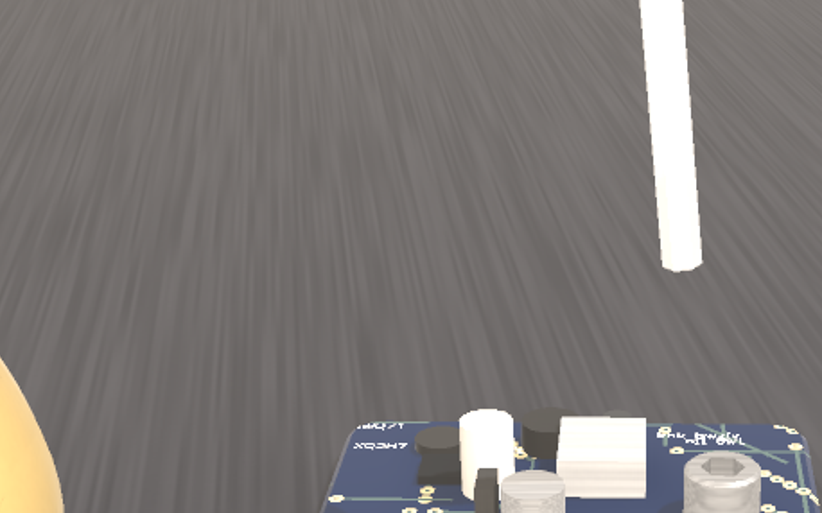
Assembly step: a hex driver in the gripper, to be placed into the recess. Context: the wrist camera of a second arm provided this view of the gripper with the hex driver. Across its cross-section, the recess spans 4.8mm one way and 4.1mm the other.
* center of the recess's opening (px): (722, 466)
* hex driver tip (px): (682, 266)
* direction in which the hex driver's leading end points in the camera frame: [0.08, 0.92, 0.38]
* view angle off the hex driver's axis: 74°
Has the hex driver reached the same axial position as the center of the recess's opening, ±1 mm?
no
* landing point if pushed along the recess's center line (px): (678, 473)
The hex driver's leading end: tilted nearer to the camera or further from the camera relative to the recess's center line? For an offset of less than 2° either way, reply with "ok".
nearer
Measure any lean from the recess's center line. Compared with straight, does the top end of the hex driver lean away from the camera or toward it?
away
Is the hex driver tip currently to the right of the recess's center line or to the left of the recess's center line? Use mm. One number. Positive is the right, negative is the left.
-4.6
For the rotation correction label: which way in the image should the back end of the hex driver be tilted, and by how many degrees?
Right, 6°
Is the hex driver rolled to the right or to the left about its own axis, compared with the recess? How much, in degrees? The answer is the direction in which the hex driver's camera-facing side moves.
2° right
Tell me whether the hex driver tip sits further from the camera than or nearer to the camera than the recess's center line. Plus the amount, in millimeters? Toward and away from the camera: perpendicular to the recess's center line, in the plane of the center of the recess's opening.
1.8 mm nearer
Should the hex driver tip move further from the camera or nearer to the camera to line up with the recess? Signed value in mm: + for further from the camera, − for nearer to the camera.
1.8
